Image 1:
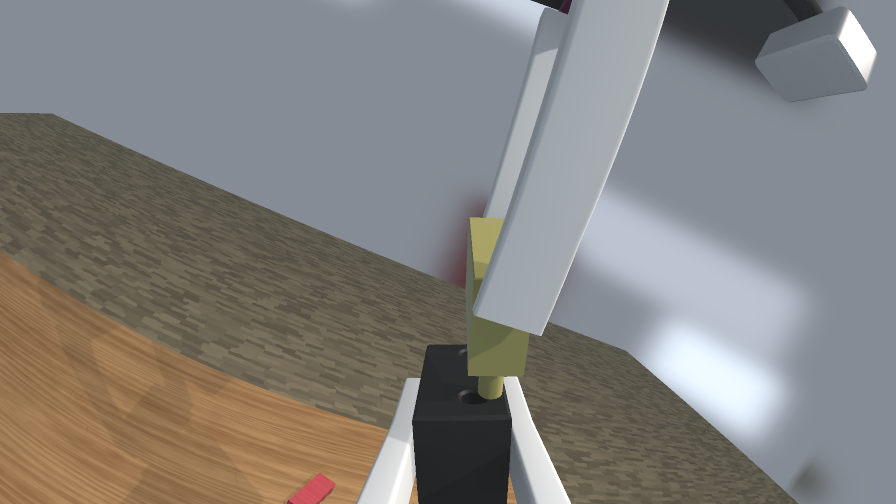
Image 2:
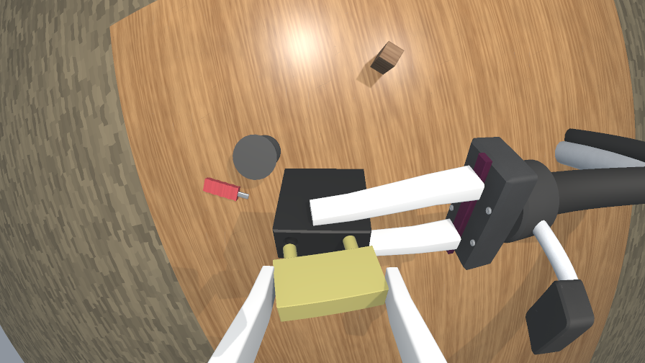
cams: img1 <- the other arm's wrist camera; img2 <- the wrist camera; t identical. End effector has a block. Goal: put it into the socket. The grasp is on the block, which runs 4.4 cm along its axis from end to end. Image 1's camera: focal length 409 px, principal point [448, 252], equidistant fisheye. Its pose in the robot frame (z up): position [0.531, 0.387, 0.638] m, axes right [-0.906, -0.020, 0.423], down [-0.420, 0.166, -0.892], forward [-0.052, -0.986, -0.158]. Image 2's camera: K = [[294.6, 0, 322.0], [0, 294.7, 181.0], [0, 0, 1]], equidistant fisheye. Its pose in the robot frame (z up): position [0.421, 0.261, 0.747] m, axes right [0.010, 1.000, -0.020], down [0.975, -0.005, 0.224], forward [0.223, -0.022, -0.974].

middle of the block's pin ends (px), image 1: [486, 360]
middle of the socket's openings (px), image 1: [472, 372]
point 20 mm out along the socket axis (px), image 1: [472, 319]
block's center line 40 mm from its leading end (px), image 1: [495, 254]
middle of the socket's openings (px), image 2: [320, 243]
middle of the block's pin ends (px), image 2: [319, 243]
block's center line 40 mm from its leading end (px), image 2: [332, 300]
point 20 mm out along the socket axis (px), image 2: [318, 269]
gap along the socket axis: 4.4 mm
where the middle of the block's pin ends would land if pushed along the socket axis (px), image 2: [319, 237]
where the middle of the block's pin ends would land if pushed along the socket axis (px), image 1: [486, 371]
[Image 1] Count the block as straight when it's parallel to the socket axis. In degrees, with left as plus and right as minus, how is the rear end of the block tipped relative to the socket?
-3°
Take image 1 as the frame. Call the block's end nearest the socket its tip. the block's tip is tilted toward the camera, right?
no
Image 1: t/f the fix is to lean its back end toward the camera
false
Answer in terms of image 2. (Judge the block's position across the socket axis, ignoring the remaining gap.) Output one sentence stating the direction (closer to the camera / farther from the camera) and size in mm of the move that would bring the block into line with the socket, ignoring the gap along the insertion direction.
Move it 4.9 mm farther from the camera.
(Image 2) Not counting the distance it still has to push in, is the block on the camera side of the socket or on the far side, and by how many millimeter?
On the camera side, 4.9 mm.
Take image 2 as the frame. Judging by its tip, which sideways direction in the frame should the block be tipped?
Right
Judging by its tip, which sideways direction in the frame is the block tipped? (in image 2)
Left
